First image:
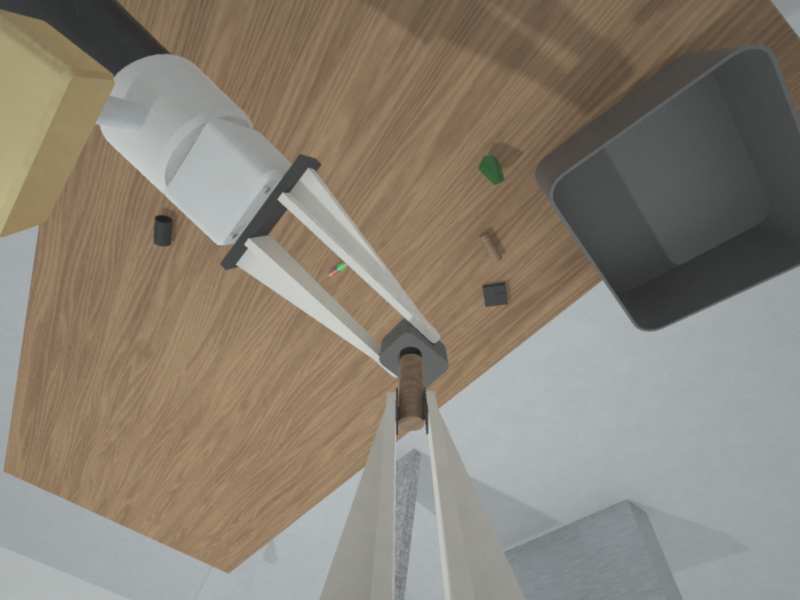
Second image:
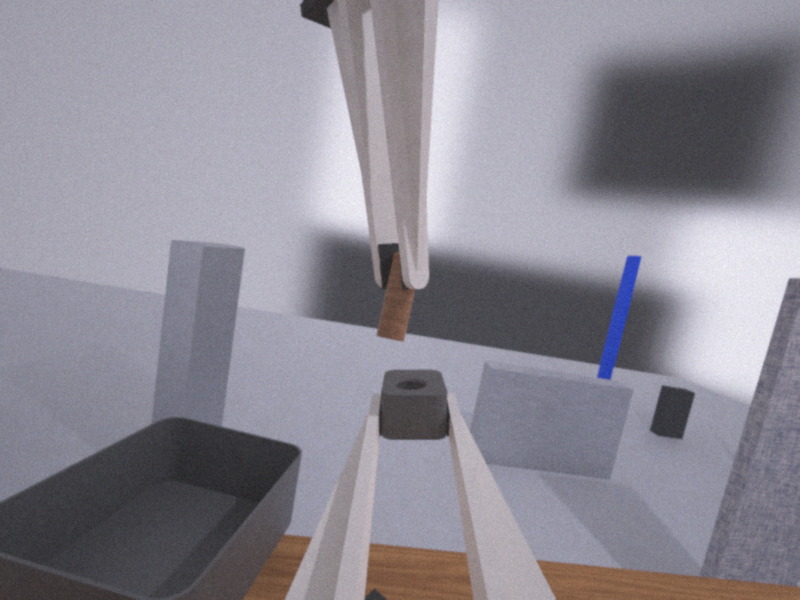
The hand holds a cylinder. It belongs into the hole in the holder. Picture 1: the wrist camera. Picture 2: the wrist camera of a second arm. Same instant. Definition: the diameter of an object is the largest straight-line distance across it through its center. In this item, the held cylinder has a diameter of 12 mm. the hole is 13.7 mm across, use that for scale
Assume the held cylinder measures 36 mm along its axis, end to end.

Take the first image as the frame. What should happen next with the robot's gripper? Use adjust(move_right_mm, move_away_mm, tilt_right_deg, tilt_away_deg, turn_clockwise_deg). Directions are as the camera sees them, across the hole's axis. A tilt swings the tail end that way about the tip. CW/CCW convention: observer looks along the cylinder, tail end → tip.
adjust(-0.4, 11.5, 0, -16, 0)
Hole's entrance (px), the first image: (410, 357)
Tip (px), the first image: (411, 361)
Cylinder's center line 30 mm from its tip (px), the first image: (411, 411)
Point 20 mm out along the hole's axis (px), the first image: (410, 377)
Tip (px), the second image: (390, 338)
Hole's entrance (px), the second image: (410, 383)
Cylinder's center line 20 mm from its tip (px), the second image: (399, 292)
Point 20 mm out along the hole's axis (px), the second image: (410, 340)
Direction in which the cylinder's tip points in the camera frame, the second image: [-0.21, 0.97, -0.08]
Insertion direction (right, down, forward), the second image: [0.00, 0.99, 0.11]
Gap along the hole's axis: 22.1 mm
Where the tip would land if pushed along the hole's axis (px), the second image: (390, 389)
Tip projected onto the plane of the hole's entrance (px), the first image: (411, 340)

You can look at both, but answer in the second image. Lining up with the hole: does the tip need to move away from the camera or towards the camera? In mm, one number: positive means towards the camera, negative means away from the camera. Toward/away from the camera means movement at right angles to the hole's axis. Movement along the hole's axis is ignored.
-7.3
